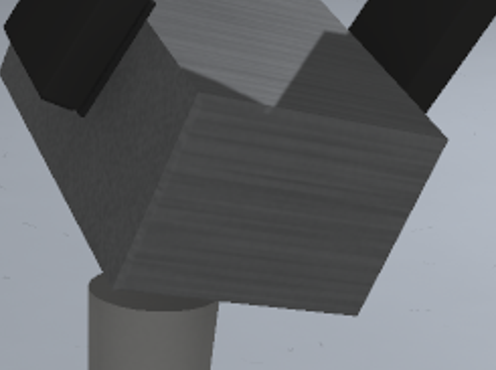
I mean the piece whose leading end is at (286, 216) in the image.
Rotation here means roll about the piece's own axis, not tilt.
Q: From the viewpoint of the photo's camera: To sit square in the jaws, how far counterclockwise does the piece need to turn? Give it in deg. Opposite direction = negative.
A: -11
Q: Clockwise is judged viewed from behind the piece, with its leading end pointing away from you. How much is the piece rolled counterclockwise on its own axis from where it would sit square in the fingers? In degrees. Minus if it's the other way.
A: -11
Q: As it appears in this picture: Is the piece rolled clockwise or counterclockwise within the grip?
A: counterclockwise
